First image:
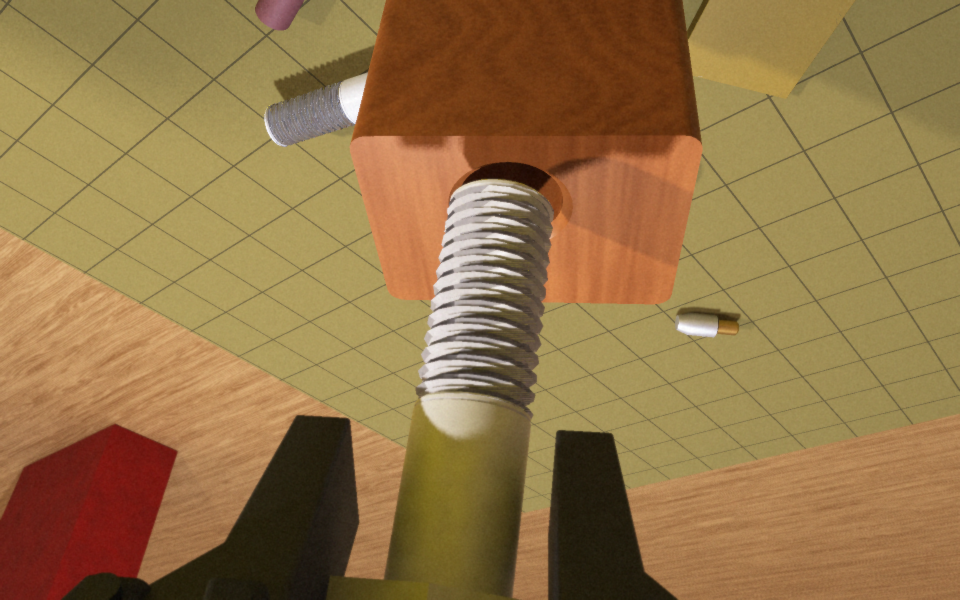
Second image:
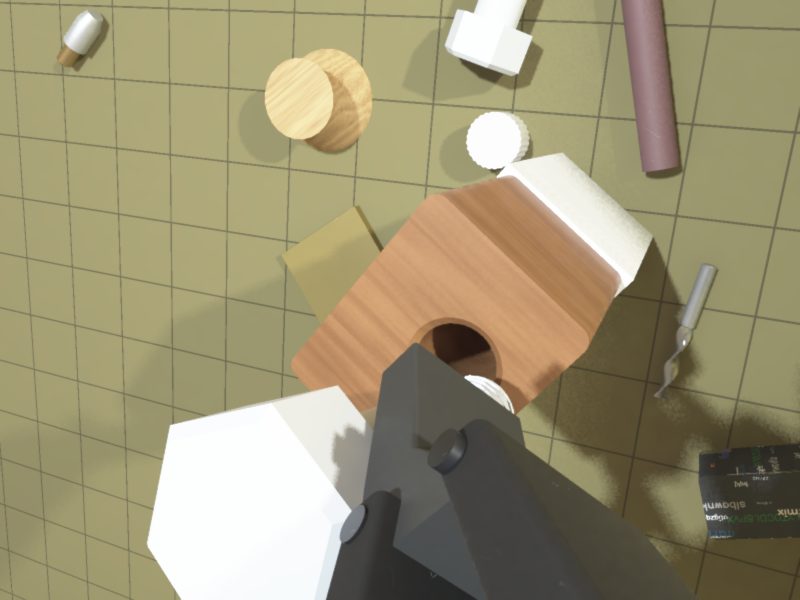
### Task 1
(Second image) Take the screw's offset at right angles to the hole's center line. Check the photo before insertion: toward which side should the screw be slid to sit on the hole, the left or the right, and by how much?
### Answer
The left, 9.6 mm
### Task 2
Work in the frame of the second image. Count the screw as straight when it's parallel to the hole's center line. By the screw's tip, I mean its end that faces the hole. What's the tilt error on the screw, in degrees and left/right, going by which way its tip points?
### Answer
5° right
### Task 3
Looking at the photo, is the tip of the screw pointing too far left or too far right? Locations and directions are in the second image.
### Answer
It's pointing too far right.
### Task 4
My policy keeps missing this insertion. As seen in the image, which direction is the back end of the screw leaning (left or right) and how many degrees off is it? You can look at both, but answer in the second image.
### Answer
Left, 5 degrees
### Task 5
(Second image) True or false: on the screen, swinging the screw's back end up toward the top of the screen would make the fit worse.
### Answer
True
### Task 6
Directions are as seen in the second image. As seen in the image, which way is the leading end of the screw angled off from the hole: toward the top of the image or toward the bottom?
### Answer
bottom
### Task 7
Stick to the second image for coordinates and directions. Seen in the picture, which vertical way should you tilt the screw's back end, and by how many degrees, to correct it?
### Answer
Down, 10°
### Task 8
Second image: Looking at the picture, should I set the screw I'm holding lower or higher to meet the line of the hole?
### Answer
higher
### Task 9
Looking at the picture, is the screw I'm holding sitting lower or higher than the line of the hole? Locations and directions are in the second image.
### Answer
lower
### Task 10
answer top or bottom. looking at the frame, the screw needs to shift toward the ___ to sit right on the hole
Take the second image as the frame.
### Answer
top
